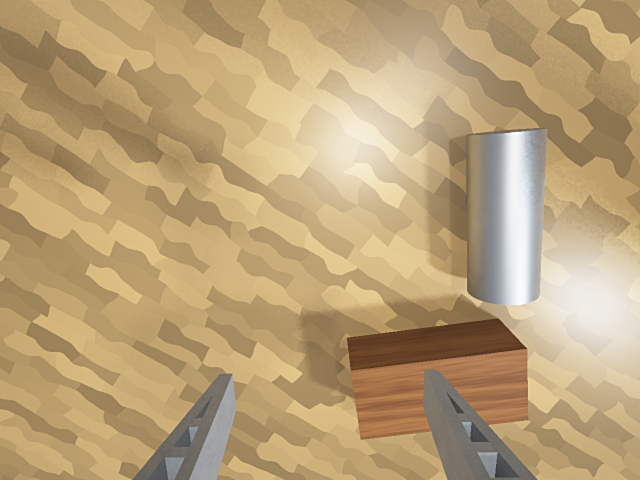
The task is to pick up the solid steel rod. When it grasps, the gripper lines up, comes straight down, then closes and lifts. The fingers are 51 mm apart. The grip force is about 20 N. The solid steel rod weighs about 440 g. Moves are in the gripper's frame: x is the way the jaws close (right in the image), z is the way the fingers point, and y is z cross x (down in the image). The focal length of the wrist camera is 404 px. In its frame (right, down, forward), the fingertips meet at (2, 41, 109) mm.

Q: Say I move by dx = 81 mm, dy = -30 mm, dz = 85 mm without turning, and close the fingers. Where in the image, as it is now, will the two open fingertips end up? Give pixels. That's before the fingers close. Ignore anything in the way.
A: (446, 214) and (559, 212)

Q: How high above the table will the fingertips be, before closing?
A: 15 mm

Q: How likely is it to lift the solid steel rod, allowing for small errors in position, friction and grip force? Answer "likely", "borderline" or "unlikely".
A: likely
